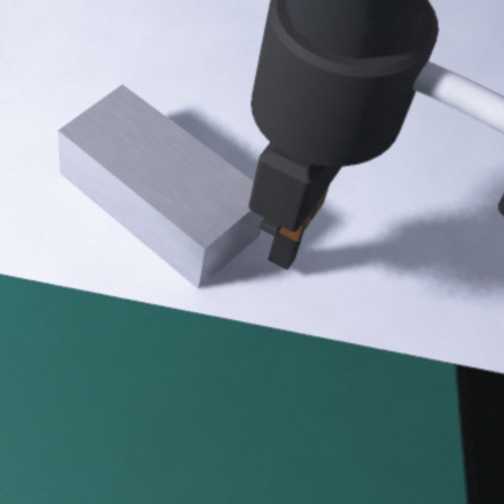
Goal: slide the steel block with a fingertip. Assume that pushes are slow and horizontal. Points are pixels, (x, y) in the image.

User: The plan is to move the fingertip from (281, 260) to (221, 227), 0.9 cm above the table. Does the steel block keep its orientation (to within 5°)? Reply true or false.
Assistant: true
